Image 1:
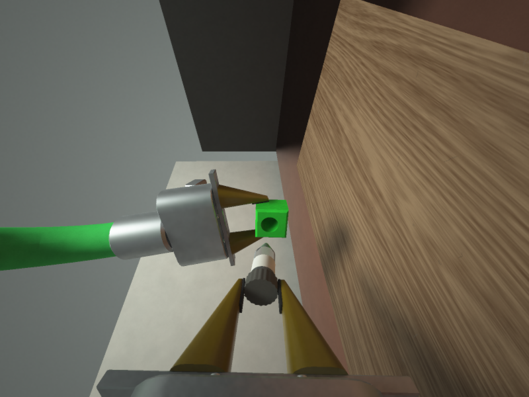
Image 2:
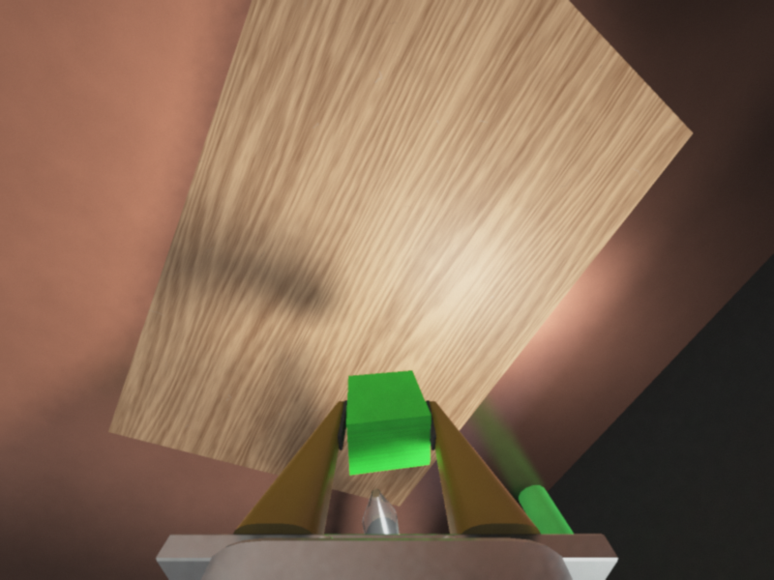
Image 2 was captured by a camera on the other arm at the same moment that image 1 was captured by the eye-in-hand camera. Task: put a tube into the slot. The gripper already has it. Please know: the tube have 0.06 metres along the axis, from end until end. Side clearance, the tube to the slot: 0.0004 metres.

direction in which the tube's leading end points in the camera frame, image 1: [0.07, -0.31, 0.95]

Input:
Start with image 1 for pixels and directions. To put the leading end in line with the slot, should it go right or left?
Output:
right

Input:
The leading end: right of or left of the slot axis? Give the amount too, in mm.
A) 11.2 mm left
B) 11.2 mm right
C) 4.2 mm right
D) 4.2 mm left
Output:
D
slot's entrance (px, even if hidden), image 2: [386, 444]

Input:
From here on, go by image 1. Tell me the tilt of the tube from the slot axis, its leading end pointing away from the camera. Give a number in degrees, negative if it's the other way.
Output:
5

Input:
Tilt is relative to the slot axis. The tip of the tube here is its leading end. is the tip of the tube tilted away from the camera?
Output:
yes
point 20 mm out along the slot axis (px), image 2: [387, 473]
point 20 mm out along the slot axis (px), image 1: [269, 235]

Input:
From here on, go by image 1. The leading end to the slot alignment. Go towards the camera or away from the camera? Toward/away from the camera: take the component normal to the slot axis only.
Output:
towards
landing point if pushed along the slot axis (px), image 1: [266, 229]
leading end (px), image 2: [375, 493]
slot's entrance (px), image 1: [269, 224]

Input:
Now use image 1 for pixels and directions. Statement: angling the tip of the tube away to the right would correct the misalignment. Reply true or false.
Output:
false

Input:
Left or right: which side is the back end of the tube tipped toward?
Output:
Left
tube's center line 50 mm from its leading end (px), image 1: [261, 282]
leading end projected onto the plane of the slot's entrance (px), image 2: [374, 452]
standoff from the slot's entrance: 27.6 mm
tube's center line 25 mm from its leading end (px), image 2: [381, 529]
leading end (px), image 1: [266, 244]
